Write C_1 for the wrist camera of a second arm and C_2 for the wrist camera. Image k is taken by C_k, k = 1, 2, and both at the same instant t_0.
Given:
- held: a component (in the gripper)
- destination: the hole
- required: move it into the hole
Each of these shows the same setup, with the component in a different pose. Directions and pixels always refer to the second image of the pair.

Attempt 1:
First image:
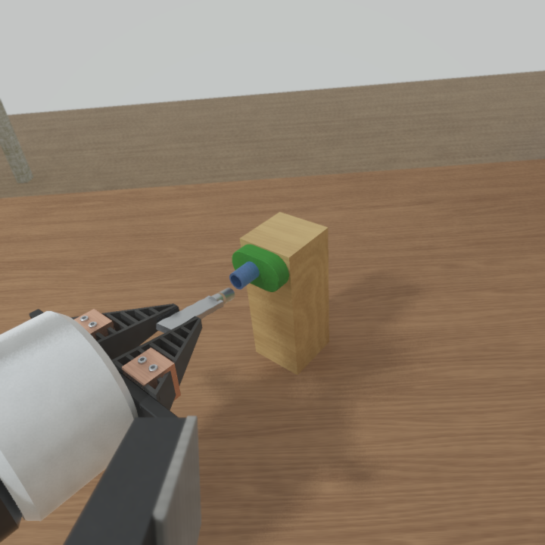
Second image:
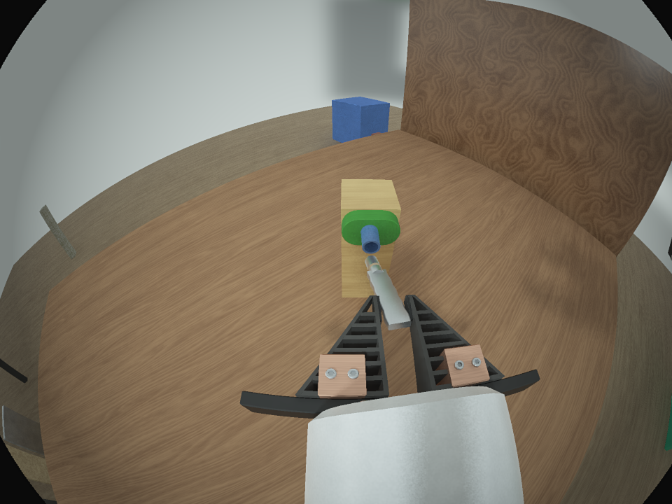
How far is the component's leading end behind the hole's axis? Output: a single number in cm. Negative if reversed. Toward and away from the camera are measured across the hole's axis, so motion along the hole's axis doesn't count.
0.55
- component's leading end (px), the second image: (370, 260)
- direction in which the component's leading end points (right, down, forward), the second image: [-0.14, -0.48, 0.86]

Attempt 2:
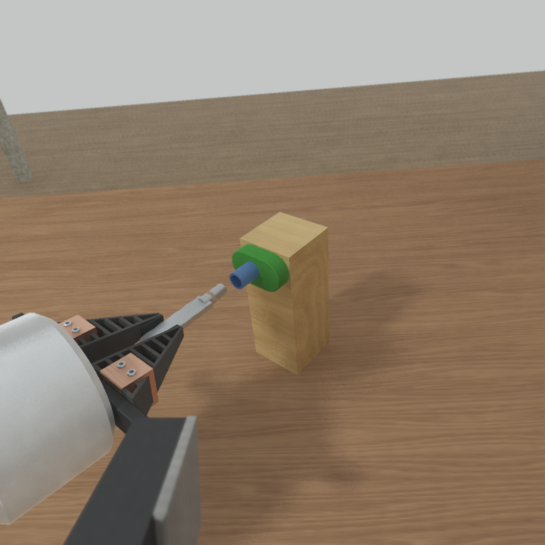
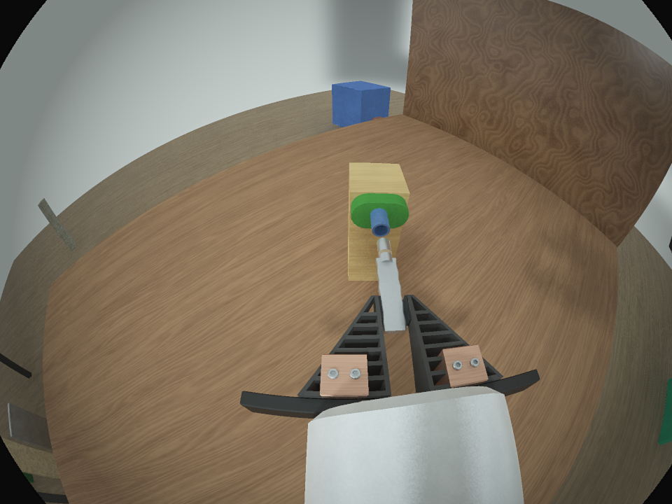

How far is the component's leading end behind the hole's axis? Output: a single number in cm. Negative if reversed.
-0.16
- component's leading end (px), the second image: (383, 241)
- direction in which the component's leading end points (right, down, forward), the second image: [0.00, -0.76, 0.65]

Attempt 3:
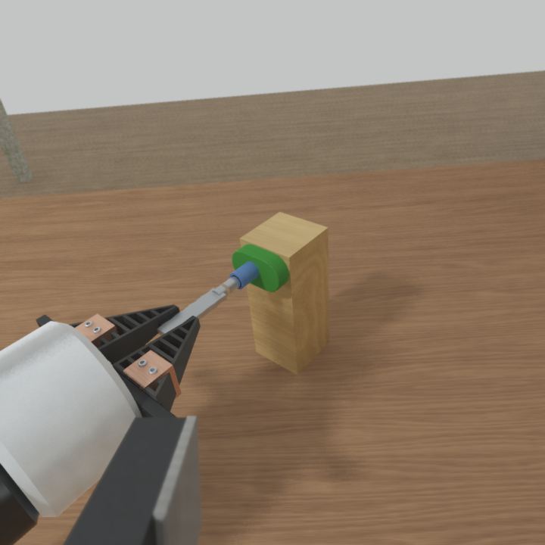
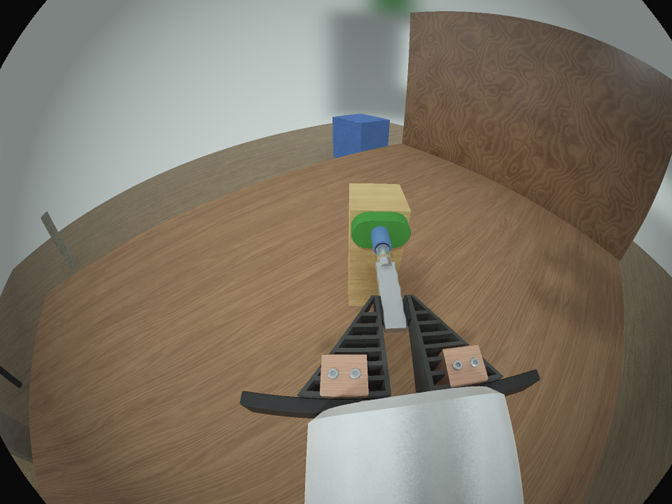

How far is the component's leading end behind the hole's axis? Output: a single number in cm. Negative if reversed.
0.00
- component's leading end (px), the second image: (382, 248)
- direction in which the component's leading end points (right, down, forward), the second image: [0.00, -0.66, 0.75]

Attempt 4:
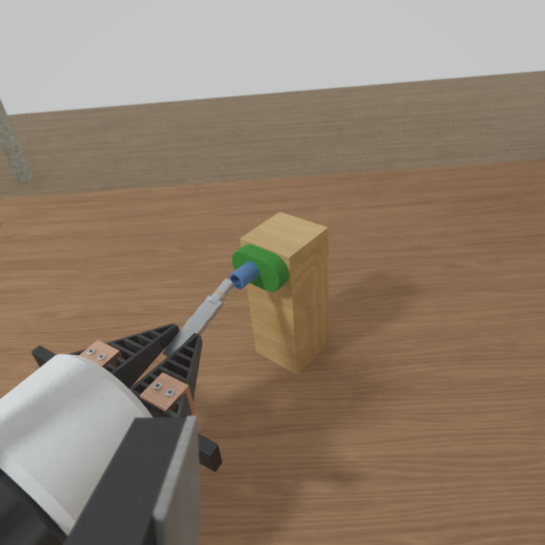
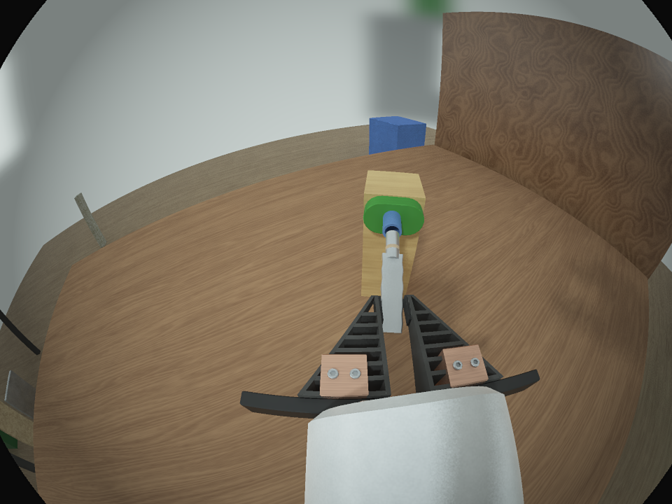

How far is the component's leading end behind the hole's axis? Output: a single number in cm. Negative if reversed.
-0.21
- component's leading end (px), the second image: (392, 234)
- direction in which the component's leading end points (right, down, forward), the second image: [0.10, -0.86, 0.50]

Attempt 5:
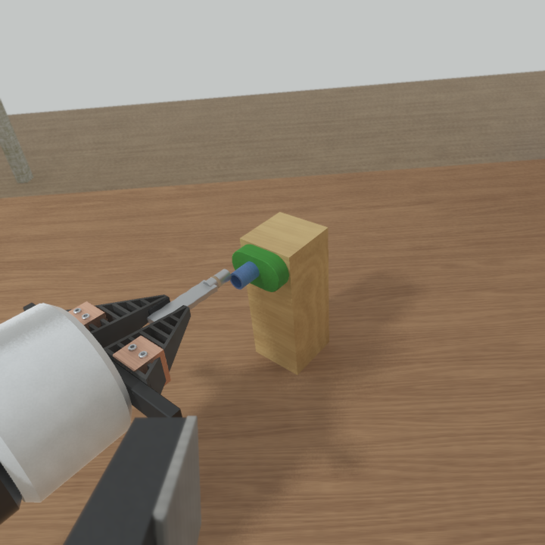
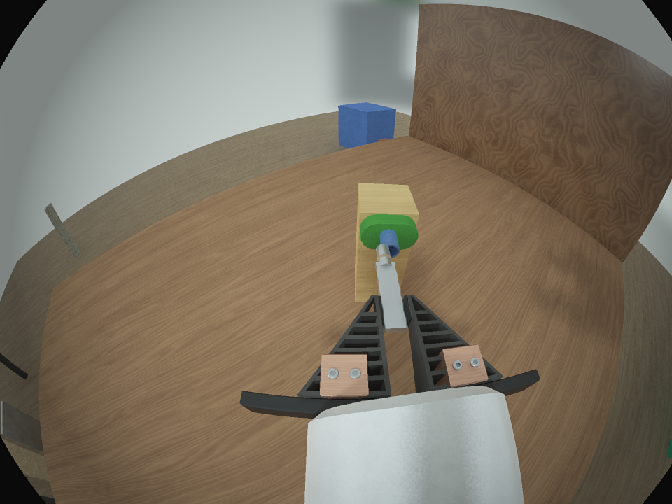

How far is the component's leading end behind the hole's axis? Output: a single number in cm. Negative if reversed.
-0.52
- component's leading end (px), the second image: (382, 248)
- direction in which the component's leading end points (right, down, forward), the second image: [0.00, -0.66, 0.75]
